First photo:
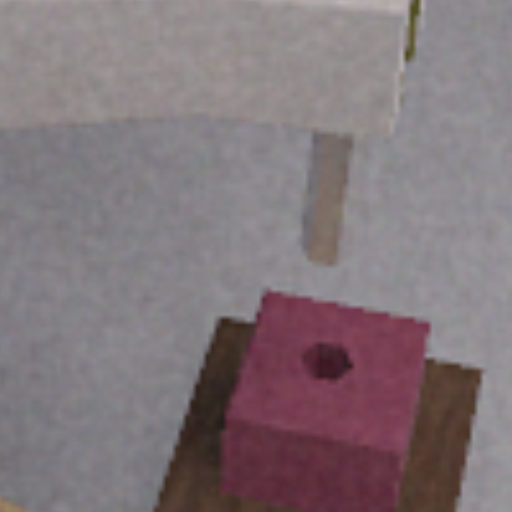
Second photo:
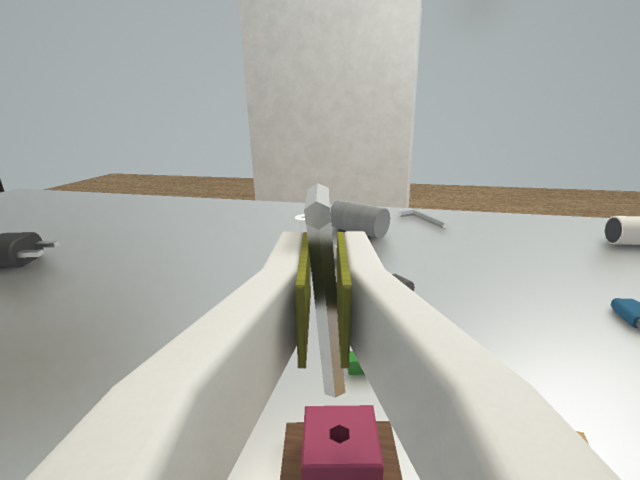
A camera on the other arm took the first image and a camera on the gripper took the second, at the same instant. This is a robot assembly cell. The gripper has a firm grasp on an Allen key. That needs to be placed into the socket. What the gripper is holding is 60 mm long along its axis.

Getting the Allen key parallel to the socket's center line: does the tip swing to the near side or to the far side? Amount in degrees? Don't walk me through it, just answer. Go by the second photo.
1° to the far side

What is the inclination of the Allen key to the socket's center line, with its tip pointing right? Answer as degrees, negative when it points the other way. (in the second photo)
4

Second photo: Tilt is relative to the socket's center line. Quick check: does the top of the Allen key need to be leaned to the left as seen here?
No.

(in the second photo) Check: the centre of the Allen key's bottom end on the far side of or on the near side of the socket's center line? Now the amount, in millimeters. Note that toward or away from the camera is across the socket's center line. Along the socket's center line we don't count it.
1.7 mm to the near side

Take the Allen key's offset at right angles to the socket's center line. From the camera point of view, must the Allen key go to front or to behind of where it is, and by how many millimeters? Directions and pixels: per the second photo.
To behind, 1.7 mm

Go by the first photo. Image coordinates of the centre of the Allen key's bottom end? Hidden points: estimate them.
(326, 251)

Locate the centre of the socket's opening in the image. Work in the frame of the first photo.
(326, 361)

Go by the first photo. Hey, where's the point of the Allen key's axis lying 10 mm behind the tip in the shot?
(333, 193)

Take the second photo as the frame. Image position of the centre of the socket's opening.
(339, 433)

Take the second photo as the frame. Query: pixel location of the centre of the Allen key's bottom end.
(334, 390)

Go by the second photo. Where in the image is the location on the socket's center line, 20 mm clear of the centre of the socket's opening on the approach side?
(339, 385)

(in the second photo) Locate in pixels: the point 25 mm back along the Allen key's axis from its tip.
(328, 319)

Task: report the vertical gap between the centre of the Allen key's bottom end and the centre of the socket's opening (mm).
19.8

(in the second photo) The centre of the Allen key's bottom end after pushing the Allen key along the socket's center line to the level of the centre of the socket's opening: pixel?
(335, 438)

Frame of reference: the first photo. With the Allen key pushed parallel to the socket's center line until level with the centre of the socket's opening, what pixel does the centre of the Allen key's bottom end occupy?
(316, 351)
